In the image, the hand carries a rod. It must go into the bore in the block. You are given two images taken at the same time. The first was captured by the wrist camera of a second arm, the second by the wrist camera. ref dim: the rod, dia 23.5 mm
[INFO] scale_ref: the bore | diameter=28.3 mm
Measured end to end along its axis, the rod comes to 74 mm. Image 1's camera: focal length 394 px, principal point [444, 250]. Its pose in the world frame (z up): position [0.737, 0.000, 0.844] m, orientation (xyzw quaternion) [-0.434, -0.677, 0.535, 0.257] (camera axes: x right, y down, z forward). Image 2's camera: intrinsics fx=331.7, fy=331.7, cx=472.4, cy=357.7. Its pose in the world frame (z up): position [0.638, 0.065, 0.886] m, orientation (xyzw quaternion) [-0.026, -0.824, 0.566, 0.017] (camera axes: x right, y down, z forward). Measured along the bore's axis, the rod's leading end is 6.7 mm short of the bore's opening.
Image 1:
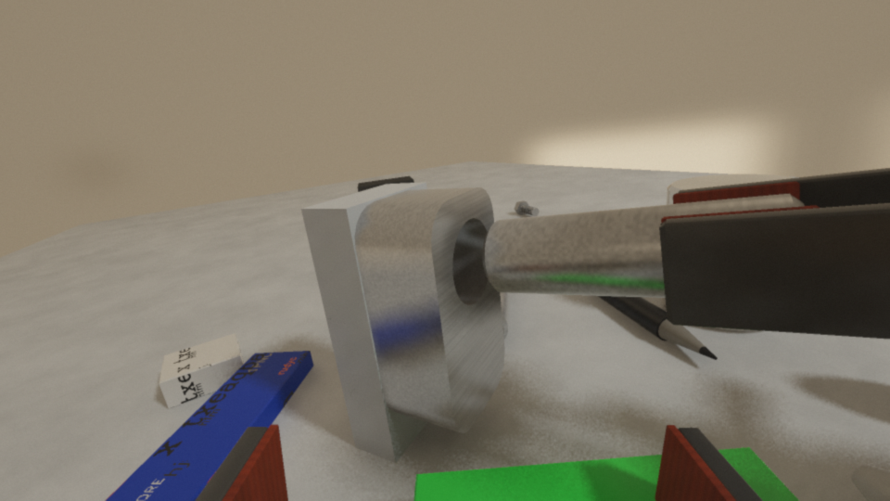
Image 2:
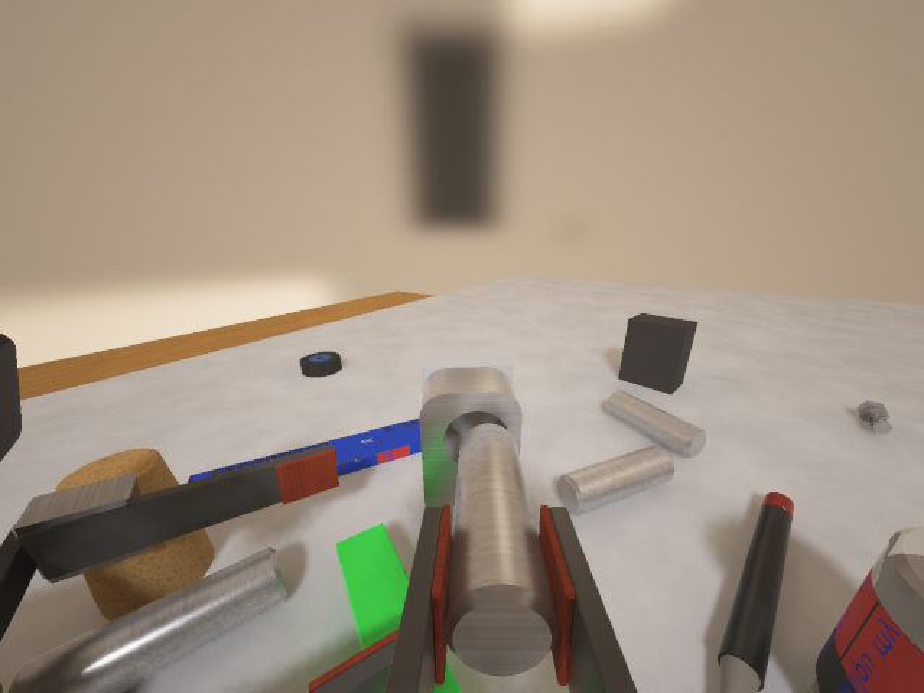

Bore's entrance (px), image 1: [473, 261]
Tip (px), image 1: [497, 256]
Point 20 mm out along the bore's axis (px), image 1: [533, 265]
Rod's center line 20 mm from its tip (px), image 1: [557, 254]
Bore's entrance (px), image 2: [476, 440]
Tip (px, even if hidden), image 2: [488, 447]
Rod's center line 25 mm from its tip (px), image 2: [490, 485]
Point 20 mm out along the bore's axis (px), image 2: [480, 471]
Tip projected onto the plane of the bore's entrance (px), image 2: [486, 438]
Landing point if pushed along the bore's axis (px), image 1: [478, 255]
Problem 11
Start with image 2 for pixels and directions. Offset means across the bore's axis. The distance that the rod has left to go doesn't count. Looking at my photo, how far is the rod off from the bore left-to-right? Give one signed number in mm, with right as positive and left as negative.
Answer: +4.4 mm
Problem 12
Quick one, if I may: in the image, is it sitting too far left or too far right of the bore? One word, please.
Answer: right
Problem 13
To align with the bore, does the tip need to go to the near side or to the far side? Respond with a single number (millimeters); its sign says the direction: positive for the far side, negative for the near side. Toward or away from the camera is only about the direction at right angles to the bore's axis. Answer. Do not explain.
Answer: 0.1
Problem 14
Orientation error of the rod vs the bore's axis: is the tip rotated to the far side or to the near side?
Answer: Far side
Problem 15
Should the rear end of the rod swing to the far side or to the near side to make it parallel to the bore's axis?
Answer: Far side
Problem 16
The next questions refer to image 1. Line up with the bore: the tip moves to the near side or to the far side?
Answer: Near side
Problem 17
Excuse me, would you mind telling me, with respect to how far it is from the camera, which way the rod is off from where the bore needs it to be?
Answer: Too far from the camera
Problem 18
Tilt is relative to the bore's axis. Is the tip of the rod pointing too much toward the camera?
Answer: No
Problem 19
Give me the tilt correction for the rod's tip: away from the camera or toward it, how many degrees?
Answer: Toward the camera, 6°
